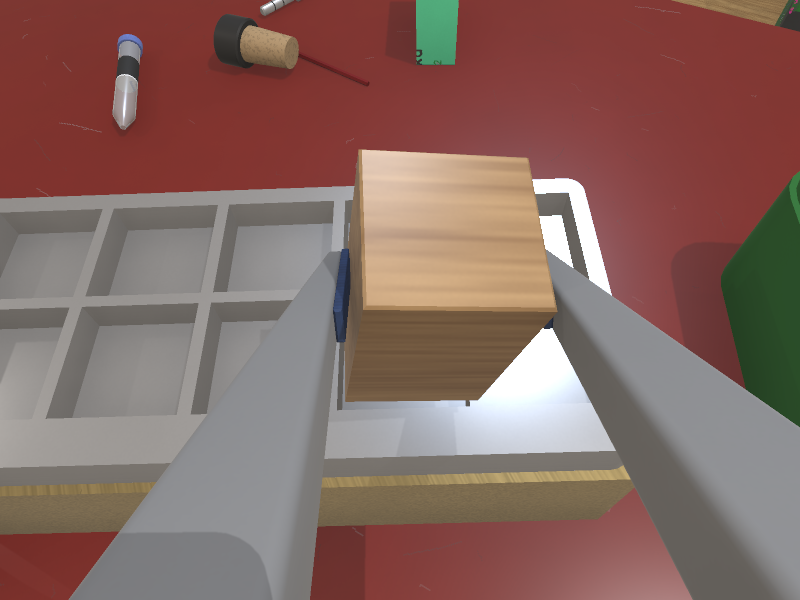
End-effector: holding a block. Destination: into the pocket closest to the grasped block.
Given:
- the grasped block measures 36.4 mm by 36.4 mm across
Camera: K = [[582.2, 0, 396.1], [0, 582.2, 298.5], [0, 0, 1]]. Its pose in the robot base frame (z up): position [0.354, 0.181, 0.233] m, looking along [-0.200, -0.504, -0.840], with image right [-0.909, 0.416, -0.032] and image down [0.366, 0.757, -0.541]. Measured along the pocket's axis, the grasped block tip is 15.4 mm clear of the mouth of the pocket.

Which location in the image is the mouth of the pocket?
(401, 349)
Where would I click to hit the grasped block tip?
(408, 339)
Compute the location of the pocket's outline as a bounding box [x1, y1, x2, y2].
[336, 294, 470, 410]
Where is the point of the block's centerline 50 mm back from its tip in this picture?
(444, 248)
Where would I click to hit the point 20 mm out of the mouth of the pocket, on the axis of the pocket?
(400, 315)
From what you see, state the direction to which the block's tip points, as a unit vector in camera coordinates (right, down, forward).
[-0.13, 0.44, 0.89]
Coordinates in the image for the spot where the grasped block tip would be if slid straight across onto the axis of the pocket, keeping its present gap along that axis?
(400, 324)
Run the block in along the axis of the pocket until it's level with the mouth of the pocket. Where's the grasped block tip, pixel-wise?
(409, 363)
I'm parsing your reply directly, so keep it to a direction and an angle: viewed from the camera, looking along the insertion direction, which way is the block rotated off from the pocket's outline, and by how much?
counterclockwise 2.2°
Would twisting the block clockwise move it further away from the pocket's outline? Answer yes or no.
No
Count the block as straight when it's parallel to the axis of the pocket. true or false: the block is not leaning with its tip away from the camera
false
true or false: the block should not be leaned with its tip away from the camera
true
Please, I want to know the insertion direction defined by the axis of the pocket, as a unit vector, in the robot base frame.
[0.00, 0.00, -1.00]
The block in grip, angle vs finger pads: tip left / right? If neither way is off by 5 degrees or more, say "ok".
Left
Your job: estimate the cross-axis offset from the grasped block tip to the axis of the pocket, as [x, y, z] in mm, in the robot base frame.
[-0.1, -5.5, 0.0]
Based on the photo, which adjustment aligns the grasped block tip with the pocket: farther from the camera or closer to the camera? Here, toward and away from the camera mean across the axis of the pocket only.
Farther
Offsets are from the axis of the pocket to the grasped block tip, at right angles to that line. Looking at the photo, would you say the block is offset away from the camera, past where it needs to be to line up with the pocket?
No
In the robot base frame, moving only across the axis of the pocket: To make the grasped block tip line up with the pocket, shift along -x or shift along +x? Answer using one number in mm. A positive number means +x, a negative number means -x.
0
